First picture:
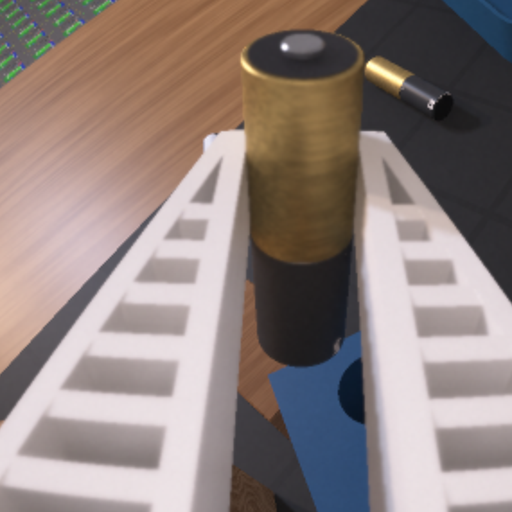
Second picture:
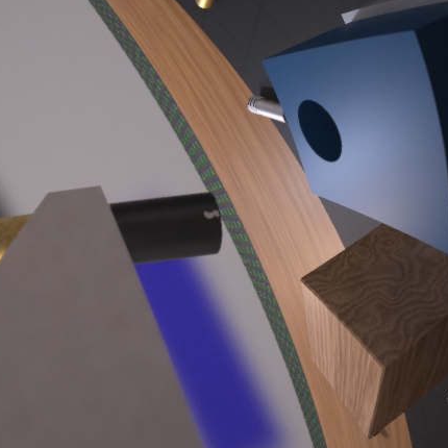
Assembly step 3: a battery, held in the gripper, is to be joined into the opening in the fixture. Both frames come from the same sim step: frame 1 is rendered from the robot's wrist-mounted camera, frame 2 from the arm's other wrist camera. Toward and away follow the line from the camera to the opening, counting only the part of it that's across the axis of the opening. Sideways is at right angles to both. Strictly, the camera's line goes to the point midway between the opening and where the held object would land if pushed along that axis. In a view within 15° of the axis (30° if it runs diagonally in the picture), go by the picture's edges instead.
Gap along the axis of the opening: 37 mm
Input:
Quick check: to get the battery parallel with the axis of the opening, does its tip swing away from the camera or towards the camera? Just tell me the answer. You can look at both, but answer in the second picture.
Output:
Towards
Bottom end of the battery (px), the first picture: (301, 333)
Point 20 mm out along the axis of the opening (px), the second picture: (258, 164)
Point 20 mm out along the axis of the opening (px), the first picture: (354, 348)
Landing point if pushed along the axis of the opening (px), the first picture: (355, 410)
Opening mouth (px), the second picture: (319, 131)
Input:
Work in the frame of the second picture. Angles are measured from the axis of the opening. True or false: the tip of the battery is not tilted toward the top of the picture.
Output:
True
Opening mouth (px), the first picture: (376, 387)
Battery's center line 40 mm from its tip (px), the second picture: (41, 243)
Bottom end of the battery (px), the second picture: (213, 222)
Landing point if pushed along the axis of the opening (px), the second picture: (332, 154)
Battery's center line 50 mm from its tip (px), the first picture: (302, 51)
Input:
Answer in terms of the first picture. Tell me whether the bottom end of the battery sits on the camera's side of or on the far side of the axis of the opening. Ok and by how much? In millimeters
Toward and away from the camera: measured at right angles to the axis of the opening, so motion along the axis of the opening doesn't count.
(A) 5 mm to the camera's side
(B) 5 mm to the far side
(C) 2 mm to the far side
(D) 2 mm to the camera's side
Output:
D
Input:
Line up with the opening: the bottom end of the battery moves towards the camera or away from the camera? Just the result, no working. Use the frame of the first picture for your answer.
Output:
Away
